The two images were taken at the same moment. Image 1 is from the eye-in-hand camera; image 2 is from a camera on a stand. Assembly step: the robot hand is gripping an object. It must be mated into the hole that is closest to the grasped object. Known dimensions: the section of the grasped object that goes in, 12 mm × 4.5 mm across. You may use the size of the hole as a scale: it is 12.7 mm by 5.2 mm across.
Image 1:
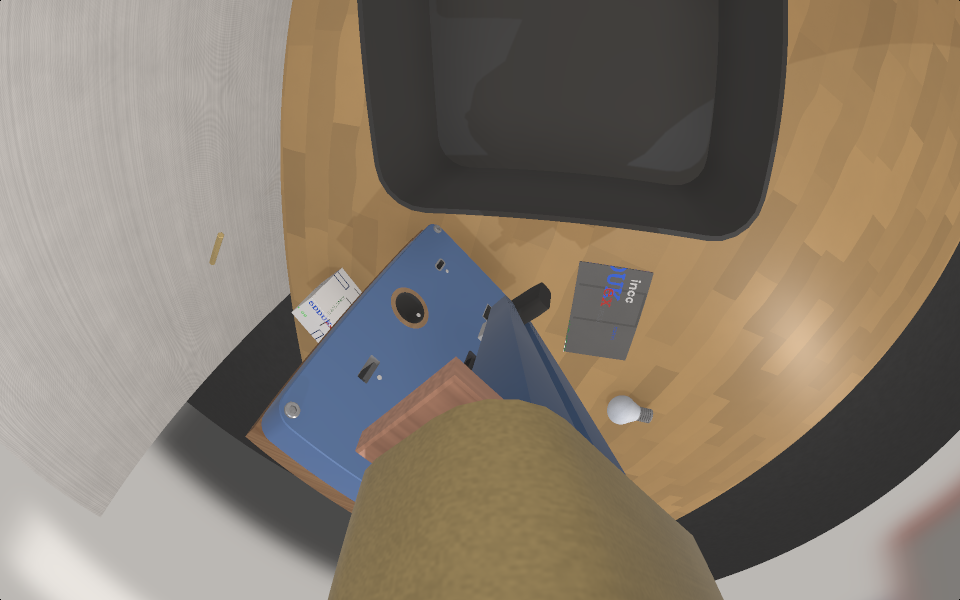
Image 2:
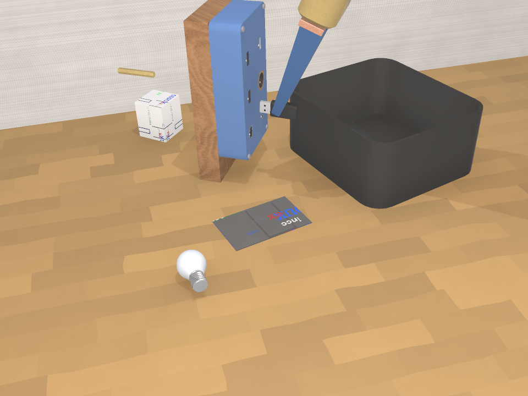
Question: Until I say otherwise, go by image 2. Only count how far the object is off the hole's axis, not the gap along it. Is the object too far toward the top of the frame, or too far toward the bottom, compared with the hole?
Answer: Too far toward the bottom
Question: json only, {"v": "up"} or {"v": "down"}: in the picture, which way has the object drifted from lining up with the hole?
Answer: {"v": "down"}
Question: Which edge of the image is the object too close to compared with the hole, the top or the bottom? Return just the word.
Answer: bottom
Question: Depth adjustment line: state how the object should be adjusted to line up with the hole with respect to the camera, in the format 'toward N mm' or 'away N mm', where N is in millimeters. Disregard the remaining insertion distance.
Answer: toward 10.1 mm
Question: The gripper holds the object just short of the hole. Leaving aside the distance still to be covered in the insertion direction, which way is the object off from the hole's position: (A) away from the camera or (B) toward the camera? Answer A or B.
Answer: A
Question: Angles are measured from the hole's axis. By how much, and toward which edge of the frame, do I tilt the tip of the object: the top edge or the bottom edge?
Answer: 2° toward the bottom edge
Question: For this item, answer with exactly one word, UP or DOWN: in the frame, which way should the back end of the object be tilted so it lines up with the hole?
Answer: UP
